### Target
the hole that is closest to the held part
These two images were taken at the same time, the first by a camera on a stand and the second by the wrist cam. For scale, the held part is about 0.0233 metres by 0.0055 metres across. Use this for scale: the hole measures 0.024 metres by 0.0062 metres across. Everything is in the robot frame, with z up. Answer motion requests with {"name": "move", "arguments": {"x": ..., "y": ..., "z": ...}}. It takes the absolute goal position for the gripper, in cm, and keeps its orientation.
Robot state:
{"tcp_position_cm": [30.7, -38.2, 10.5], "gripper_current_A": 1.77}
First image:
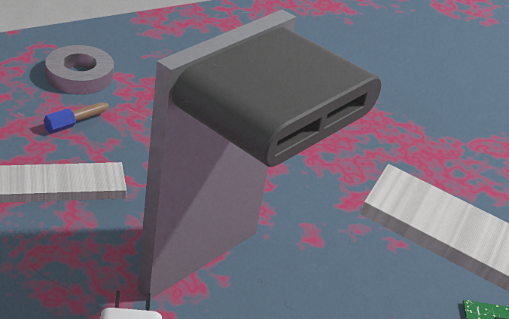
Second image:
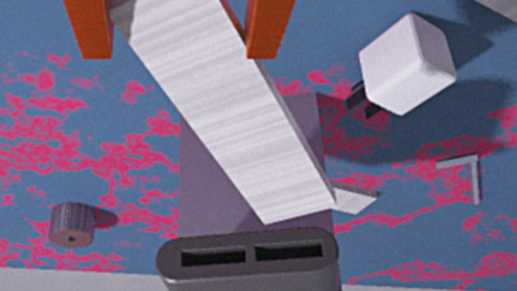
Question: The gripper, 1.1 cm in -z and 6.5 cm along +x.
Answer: {"name": "move", "arguments": {"x": 37.2, "y": -38.2, "z": 9.4}}
